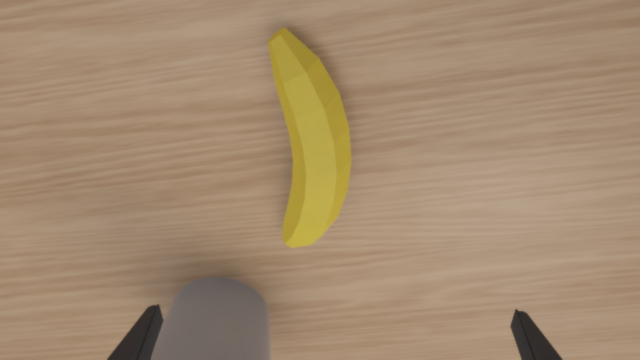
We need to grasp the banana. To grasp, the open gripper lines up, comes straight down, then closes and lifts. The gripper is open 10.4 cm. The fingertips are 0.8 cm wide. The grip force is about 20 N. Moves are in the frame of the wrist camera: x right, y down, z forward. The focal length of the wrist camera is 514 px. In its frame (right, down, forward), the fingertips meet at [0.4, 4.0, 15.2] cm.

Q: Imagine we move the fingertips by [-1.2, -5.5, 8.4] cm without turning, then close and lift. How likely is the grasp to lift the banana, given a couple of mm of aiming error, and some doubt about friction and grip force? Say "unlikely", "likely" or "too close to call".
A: likely
